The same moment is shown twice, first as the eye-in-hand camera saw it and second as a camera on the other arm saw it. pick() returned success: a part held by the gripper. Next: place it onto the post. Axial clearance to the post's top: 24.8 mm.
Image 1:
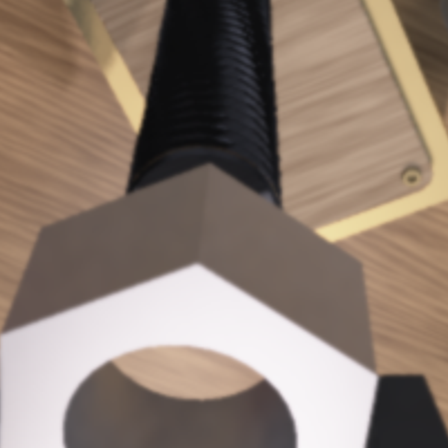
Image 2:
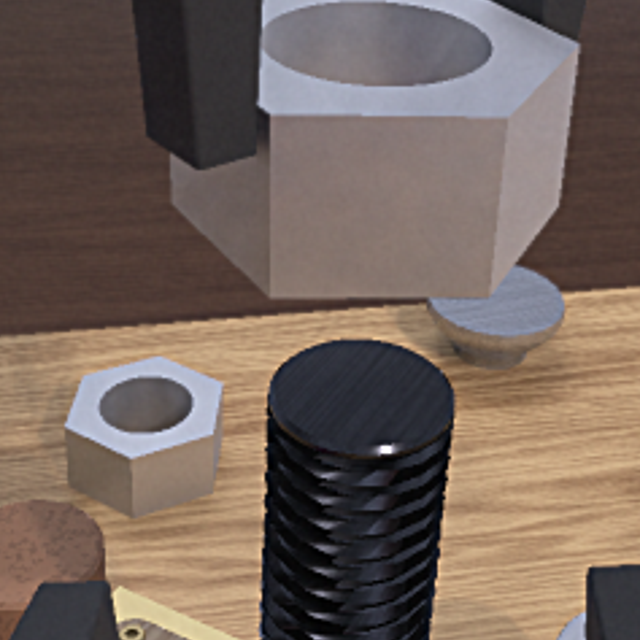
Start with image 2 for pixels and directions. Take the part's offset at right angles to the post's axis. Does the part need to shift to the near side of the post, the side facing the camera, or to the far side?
near
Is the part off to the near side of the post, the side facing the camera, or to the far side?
far
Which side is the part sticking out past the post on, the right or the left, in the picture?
left
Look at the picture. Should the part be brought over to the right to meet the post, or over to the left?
right
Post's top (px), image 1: (201, 219)
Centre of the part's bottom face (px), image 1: (193, 319)
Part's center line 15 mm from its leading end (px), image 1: (183, 404)
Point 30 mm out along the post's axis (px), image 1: (191, 356)
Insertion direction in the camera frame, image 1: [0.02, -0.39, 0.92]
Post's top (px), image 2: (362, 389)
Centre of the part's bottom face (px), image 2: (368, 207)
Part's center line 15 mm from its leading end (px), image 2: (373, 86)
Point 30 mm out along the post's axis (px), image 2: (378, 172)
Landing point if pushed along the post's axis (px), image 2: (355, 383)
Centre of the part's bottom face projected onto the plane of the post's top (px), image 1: (202, 211)
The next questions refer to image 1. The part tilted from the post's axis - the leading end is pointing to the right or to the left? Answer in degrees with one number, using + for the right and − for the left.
1
